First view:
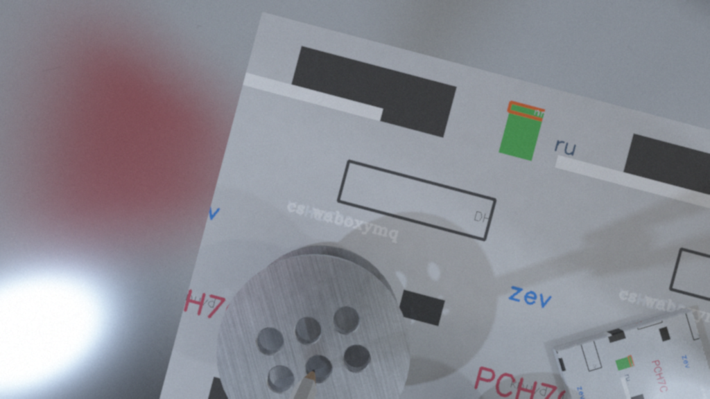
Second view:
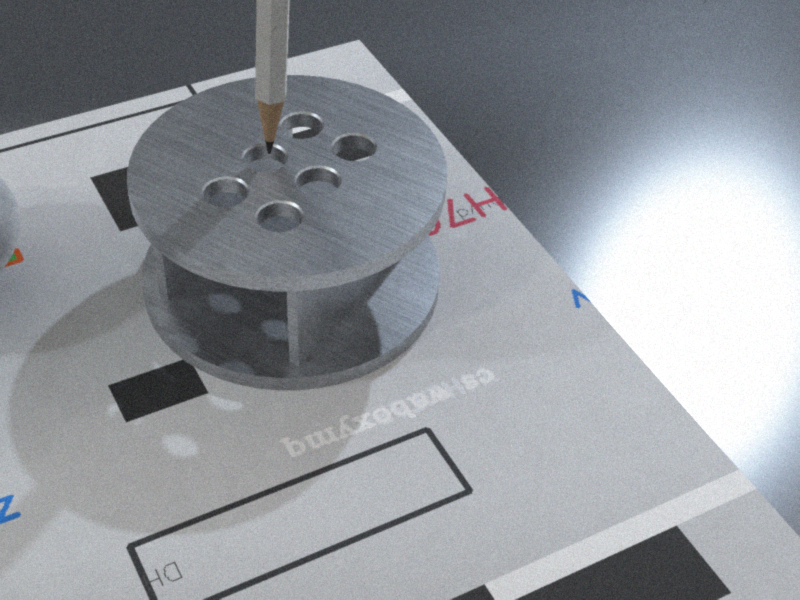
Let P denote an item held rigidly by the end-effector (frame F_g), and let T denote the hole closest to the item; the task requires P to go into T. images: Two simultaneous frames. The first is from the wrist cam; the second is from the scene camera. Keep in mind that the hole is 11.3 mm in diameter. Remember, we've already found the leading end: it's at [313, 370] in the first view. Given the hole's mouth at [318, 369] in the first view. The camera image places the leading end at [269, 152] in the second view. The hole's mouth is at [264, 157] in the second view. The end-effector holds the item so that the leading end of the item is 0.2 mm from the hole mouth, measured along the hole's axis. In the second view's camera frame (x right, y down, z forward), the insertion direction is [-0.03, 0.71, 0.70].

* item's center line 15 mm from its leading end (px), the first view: [307, 384]
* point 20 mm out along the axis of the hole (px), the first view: [313, 389]
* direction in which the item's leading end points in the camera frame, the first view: [0.07, 0.02, 1.00]
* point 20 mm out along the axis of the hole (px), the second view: [261, 94]
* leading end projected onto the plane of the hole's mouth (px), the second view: [269, 153]
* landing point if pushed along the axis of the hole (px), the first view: [313, 370]
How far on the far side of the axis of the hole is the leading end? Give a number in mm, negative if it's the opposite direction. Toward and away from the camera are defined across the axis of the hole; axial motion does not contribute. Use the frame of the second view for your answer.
2
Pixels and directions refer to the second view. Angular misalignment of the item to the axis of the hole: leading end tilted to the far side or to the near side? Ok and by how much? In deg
1 degree to the near side
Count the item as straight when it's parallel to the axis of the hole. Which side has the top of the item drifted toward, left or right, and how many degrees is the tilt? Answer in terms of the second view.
Right, 3°
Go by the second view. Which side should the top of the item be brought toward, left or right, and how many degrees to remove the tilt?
Left, 3°
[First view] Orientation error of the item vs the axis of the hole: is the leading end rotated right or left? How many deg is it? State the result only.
4 degrees right
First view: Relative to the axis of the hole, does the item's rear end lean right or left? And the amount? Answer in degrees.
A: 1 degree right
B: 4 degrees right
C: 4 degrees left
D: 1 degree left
C
